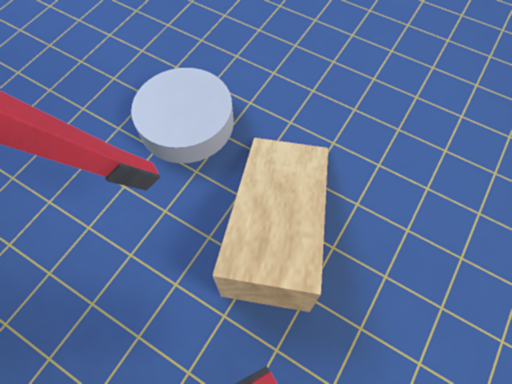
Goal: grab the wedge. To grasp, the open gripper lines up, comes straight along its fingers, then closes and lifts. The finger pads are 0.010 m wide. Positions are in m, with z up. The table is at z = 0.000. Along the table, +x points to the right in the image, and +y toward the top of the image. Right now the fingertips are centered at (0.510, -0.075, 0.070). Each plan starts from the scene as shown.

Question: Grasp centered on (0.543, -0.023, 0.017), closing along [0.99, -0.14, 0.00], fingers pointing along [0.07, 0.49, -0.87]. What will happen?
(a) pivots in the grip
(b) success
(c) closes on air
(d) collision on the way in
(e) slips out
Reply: b

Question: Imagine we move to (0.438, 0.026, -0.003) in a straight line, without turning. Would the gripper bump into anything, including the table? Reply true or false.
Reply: true

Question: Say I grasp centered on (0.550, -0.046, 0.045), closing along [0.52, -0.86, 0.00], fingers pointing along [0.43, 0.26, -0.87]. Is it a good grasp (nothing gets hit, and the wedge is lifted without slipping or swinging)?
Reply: No.

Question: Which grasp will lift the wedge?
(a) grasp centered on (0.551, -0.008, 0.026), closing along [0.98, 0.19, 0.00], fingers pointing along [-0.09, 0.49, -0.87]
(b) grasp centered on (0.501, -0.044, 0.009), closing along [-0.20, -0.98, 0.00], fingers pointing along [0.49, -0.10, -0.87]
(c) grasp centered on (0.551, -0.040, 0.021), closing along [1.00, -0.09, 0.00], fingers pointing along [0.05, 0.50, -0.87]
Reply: (c)

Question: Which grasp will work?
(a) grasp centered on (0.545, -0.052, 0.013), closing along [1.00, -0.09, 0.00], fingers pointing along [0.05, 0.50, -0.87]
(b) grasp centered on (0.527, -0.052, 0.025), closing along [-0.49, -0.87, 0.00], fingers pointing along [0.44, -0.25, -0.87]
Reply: (a)

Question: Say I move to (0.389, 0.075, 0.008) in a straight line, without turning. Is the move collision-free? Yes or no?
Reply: Yes

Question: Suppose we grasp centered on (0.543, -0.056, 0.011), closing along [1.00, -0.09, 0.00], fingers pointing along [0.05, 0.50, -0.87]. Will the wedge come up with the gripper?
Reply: Yes.

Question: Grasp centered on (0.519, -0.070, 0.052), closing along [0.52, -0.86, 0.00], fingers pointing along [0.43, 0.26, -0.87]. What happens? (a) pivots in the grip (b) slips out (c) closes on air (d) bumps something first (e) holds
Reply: c

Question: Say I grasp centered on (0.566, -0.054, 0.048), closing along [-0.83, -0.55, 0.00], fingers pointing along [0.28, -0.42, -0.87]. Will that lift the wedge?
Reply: No.

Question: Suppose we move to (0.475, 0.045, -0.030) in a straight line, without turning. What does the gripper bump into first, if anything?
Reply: The wedge

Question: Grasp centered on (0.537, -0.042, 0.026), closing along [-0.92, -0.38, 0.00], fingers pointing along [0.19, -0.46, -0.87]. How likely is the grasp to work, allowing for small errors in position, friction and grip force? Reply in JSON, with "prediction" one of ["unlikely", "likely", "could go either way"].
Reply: {"prediction": "could go either way"}
